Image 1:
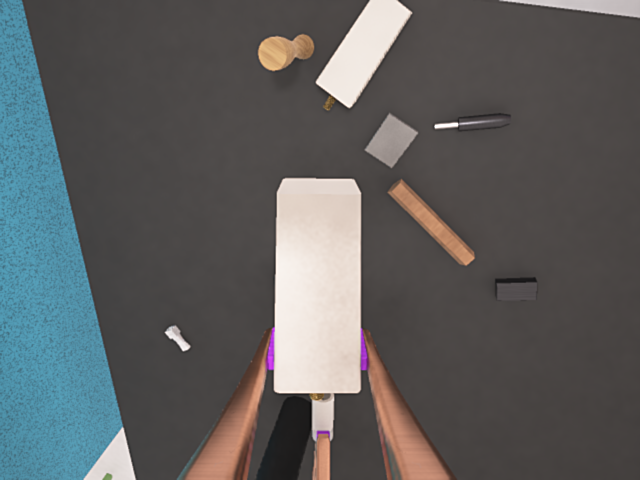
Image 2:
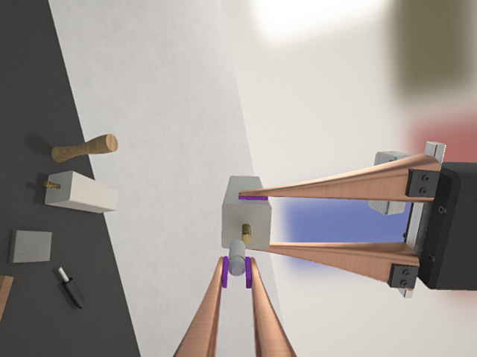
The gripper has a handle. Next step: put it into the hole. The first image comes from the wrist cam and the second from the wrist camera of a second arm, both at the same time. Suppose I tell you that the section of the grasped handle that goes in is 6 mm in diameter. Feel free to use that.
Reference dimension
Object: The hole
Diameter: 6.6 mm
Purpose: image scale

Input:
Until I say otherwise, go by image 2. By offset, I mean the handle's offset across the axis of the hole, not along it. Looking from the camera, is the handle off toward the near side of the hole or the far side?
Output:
Near side

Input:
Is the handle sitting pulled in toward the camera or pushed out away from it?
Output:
Pulled in toward the camera, 3 mm.

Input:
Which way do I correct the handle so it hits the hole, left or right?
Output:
left

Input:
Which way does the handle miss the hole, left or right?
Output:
right

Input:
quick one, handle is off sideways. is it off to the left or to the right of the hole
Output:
to the right
